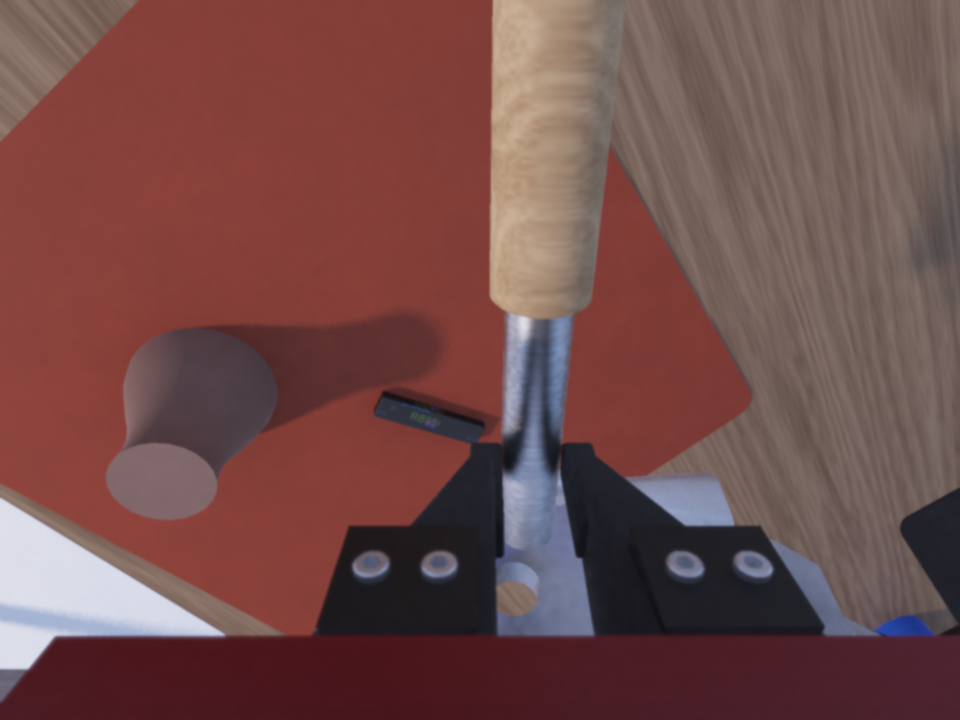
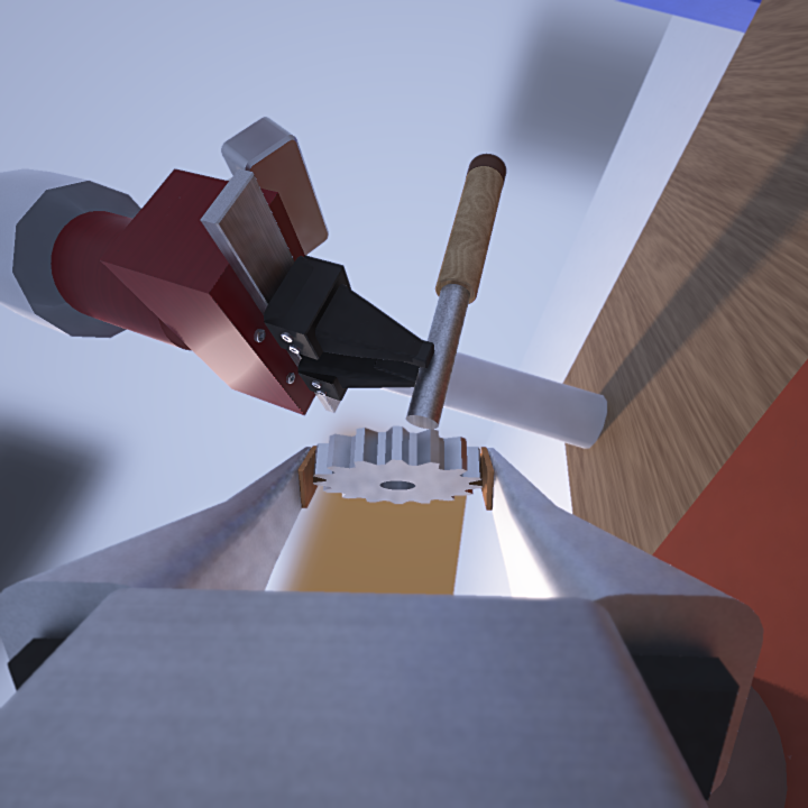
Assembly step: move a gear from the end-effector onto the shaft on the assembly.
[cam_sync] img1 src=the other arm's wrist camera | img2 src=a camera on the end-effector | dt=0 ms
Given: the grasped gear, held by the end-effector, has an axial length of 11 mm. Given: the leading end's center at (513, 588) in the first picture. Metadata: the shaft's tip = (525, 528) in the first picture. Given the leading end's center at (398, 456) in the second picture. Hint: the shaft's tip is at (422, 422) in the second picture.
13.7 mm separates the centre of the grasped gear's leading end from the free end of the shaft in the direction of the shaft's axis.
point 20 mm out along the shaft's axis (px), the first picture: (522, 584)
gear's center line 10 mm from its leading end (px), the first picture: (512, 605)
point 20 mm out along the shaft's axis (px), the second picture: (408, 474)
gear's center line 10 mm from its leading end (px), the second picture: (397, 484)
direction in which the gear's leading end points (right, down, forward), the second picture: [0.02, -0.91, 0.42]
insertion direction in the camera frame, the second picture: [0.25, -0.90, 0.37]
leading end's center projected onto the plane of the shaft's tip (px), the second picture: (407, 421)
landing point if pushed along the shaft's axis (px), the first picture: (515, 548)
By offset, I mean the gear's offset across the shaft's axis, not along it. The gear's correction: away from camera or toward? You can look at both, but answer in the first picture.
Away from the camera.
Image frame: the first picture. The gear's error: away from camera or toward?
Toward the camera.
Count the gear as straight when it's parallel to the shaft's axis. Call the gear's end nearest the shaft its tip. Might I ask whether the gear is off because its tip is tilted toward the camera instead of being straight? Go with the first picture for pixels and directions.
Yes
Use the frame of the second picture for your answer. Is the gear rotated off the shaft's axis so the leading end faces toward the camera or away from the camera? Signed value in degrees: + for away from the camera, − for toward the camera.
3
